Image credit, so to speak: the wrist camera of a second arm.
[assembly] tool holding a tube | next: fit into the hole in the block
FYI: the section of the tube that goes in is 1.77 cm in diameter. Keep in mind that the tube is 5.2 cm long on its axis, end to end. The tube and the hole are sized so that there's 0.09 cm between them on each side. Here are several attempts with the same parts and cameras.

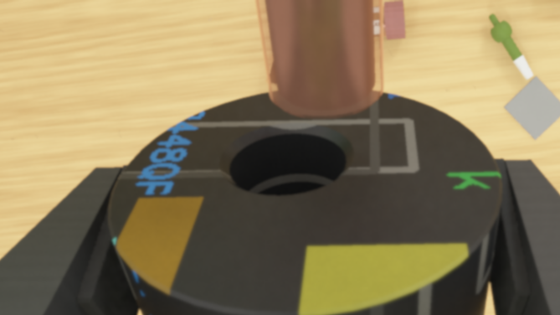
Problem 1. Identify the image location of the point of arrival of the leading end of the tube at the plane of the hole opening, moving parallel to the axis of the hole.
(331, 152)

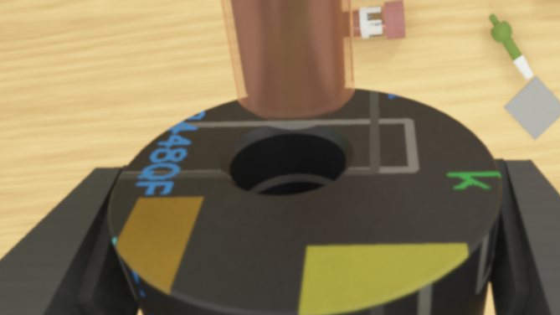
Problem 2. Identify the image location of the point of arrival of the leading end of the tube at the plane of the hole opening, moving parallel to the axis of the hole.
(303, 158)

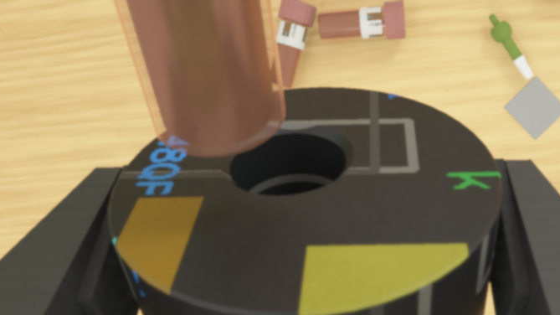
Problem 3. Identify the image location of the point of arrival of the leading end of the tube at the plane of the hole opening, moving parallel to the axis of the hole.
(237, 195)

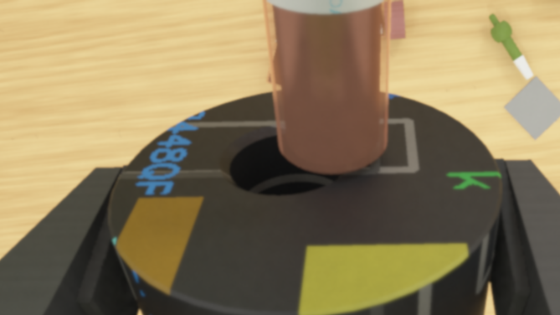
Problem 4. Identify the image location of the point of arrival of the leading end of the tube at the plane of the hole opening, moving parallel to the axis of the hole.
(333, 152)

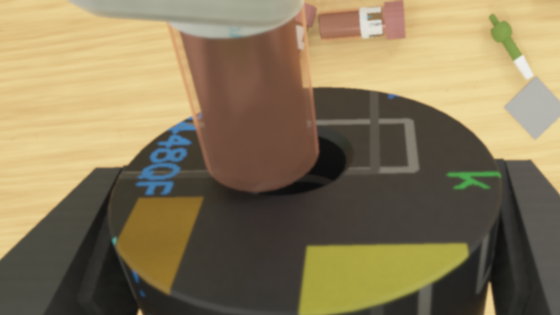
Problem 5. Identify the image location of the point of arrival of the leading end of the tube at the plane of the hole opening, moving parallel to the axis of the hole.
(264, 167)

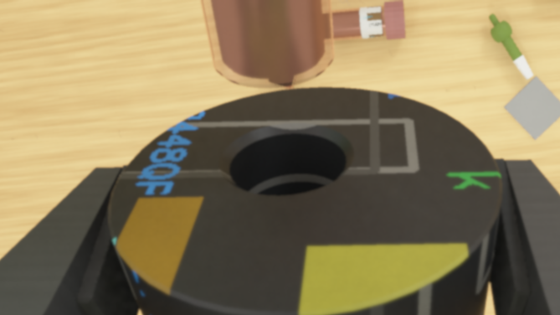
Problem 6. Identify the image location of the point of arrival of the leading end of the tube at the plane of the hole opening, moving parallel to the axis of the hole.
(287, 156)

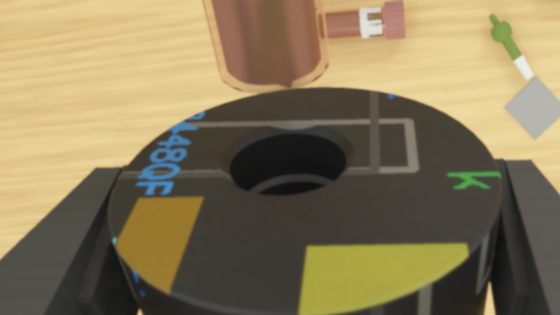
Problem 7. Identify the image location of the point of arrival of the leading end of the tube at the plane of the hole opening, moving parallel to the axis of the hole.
(284, 136)

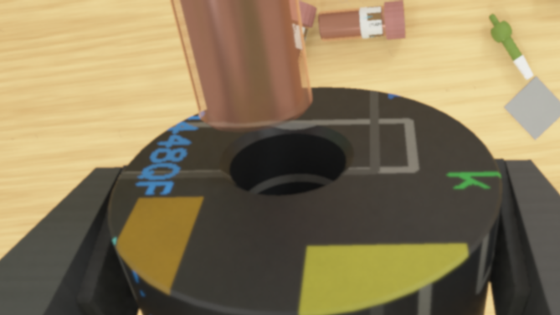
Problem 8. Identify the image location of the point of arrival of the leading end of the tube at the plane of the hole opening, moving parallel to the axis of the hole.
(264, 154)
